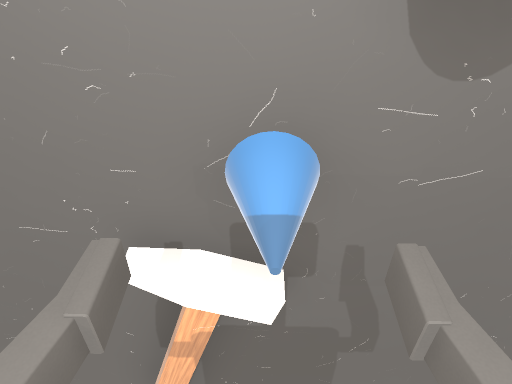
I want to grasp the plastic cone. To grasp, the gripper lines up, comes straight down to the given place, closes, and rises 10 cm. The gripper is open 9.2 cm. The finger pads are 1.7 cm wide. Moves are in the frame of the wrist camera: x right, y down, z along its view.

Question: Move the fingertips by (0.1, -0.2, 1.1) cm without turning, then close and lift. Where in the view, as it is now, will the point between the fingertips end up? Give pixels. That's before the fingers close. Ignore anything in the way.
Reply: (260, 250)

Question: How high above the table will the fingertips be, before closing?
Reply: 6.1 cm

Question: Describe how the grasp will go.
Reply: It's held firmly, and lifts cleanly.
